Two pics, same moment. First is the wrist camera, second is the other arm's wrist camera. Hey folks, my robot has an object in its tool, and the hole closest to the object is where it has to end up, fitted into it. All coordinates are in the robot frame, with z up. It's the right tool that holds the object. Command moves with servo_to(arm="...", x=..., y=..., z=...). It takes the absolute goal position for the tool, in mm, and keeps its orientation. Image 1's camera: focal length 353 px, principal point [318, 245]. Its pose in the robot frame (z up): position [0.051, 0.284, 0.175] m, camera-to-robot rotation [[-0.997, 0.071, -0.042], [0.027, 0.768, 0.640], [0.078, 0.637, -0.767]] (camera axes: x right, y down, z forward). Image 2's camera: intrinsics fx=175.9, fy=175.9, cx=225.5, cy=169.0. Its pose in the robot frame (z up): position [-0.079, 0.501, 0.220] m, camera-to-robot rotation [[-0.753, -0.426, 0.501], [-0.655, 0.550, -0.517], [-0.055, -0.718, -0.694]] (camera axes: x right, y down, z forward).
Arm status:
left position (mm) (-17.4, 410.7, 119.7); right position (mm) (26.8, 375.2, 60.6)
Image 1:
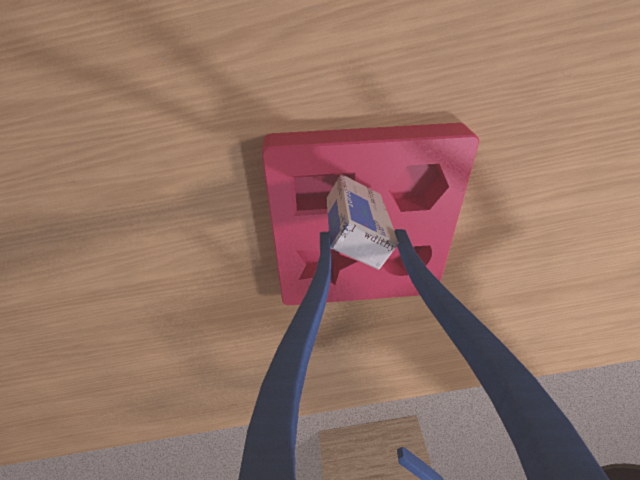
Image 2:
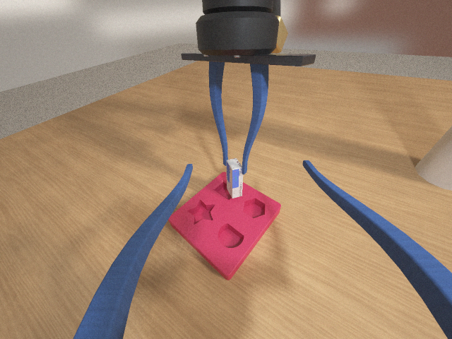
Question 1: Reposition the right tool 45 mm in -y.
servo_to(arm="right", x=26.8, y=330.2, z=60.6)
